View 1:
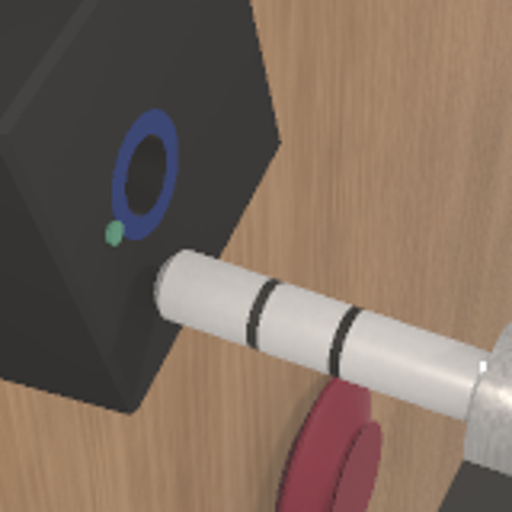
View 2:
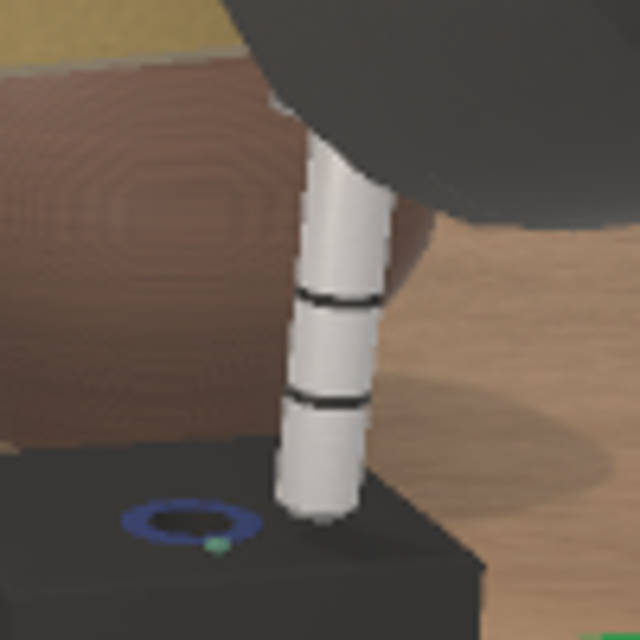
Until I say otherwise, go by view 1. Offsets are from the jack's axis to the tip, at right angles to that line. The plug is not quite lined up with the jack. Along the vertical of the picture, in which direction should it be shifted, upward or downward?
Upward

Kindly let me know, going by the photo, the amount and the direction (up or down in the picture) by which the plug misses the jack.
Down, 8.2 mm

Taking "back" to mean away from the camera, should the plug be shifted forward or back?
forward

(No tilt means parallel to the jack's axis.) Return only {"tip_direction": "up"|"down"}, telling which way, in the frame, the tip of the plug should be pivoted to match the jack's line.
{"tip_direction": "down"}

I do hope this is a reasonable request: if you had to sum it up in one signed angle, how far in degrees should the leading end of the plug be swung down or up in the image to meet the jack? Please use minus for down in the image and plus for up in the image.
-4°
